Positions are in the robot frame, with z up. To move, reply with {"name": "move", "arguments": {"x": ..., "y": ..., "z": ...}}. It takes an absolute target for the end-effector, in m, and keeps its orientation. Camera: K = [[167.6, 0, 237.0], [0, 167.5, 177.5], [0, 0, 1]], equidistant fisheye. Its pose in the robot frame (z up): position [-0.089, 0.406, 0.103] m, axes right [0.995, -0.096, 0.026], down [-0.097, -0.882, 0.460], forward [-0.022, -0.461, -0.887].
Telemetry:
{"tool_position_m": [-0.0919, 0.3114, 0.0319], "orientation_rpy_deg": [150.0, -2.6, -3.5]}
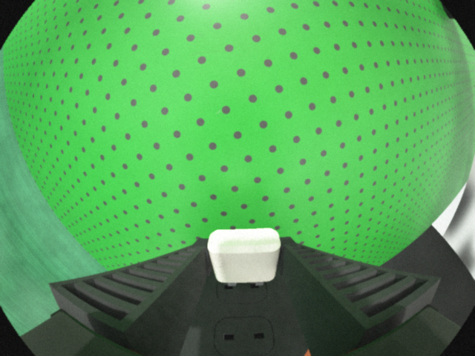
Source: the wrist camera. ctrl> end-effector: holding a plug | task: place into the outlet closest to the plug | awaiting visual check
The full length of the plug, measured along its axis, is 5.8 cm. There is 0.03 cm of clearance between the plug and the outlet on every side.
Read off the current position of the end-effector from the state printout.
[-0.0919, 0.3114, 0.0319]
